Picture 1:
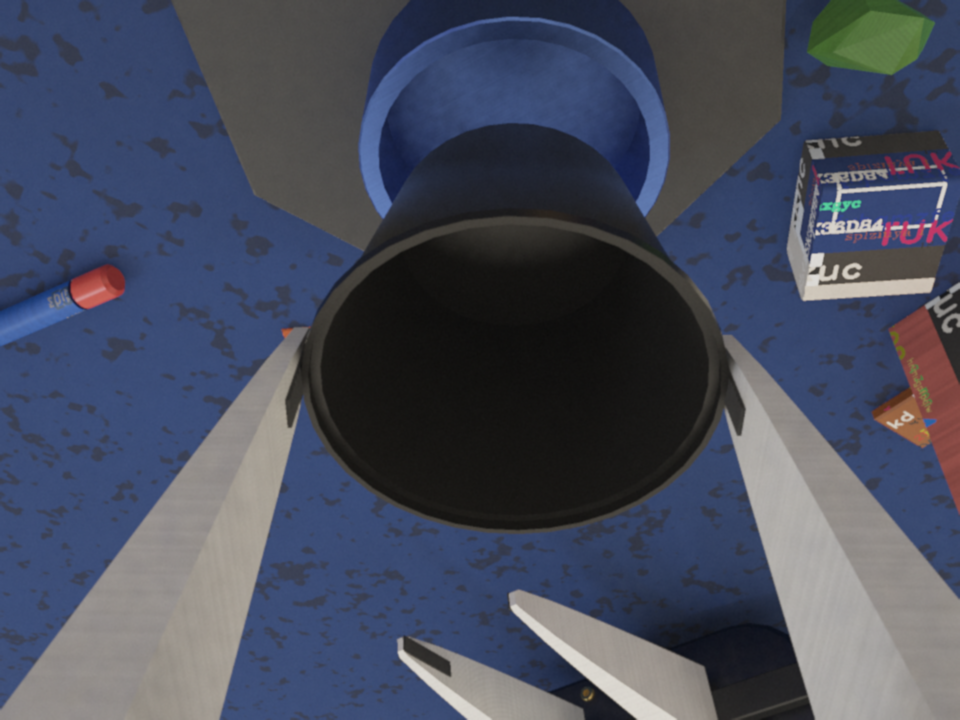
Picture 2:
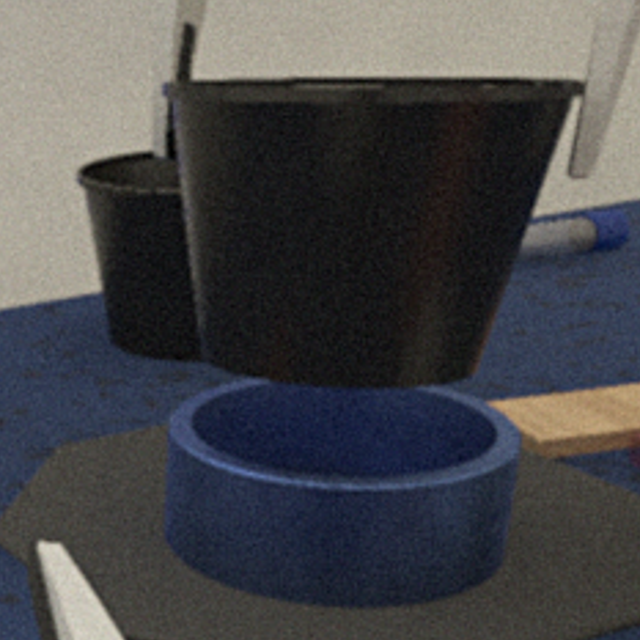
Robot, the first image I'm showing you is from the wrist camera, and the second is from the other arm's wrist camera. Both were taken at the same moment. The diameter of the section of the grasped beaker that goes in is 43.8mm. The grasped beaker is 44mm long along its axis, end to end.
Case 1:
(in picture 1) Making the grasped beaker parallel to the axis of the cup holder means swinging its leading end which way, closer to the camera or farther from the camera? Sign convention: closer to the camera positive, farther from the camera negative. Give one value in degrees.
6
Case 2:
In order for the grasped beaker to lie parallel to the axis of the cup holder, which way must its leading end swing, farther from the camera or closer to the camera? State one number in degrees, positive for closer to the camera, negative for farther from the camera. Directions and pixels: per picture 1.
6
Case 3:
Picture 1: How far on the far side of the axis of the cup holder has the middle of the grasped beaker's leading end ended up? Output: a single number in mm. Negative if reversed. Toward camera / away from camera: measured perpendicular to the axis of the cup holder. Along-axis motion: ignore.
5.7
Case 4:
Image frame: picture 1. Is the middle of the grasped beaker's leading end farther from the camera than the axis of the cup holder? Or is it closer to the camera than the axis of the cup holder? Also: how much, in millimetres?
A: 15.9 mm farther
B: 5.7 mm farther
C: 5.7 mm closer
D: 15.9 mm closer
B
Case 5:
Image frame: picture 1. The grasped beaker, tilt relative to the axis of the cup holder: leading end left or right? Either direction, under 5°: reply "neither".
neither
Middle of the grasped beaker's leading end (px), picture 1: (513, 232)
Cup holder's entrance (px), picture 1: (513, 164)
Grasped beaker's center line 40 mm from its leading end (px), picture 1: (513, 377)
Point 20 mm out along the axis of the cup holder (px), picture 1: (514, 231)
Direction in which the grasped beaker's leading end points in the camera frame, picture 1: [0.03, -0.65, 0.76]
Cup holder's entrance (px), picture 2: (339, 424)
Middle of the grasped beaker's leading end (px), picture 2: (336, 360)
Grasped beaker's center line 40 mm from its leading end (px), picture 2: (363, 110)
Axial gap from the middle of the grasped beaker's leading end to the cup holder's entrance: 13.2 mm
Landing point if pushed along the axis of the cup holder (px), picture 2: (329, 434)
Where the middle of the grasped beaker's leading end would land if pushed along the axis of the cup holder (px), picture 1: (513, 189)
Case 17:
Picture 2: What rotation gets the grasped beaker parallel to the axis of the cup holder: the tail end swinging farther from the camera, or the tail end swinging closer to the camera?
Closer
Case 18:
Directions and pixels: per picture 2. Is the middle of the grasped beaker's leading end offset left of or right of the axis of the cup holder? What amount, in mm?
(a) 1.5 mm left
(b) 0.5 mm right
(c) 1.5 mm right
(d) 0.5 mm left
a
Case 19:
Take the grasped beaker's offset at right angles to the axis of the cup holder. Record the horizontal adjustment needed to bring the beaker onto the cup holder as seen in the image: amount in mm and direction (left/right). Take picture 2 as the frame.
1.5 mm right
